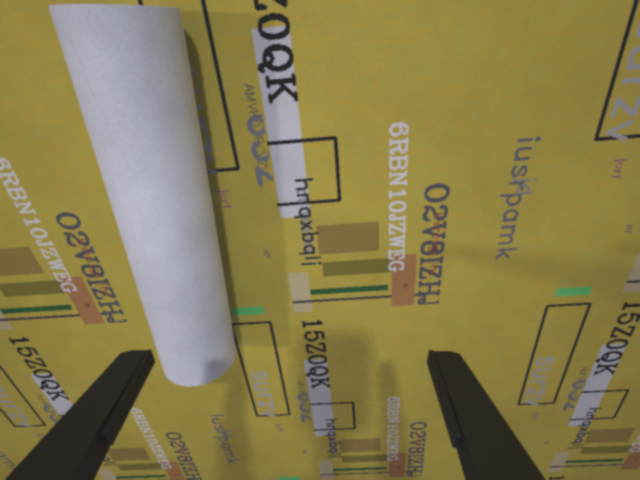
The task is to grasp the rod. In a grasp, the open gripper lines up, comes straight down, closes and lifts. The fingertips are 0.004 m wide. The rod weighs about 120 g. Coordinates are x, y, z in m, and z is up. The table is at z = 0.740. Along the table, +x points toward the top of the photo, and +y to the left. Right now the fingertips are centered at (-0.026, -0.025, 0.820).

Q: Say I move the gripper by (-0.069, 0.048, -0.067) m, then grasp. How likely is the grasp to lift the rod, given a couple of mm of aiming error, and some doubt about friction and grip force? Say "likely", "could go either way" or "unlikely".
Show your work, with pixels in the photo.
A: Open fingertips: (144, 348) and (276, 348)
Their height above the table: 0.013 m
Way in: clear.
The fingers overlap it by 0.021 m from their tips.
Width at the pads: 0.033 m
Once gripped, the pads press on it head-on.
Weight: about 120 g
Center of mass: (169, 226), 0.071 m horizontally from the middle of where it's gripped
The pads can hold that.
Answer: likely

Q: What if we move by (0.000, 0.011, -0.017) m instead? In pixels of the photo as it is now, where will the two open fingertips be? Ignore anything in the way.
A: (139, 307) and (372, 307)

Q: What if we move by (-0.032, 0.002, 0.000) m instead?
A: (171, 433) and (402, 435)

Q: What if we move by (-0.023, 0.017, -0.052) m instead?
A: (179, 293) and (344, 293)

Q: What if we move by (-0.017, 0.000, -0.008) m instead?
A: (179, 376) and (411, 377)

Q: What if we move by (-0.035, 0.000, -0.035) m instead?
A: (213, 347) and (390, 348)

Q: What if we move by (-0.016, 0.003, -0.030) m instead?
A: (193, 319) and (390, 319)
